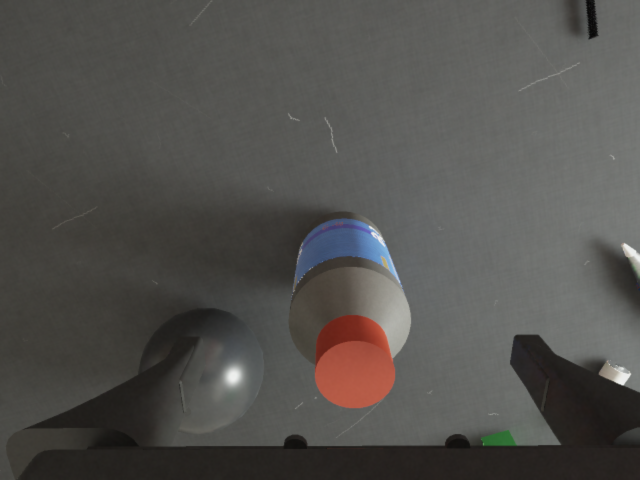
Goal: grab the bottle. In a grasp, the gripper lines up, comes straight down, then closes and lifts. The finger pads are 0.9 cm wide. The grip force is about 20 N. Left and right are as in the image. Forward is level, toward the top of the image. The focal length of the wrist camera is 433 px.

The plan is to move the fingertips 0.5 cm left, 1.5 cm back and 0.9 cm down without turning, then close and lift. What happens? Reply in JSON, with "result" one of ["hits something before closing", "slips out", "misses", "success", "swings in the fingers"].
{"result": "success"}

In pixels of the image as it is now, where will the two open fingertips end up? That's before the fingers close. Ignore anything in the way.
[202, 370] and [482, 369]

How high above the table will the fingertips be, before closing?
11.0 cm

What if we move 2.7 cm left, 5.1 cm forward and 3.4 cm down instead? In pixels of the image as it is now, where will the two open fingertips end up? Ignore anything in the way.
[146, 183] and [422, 180]

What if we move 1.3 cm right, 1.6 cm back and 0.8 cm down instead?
[249, 375] and [531, 374]
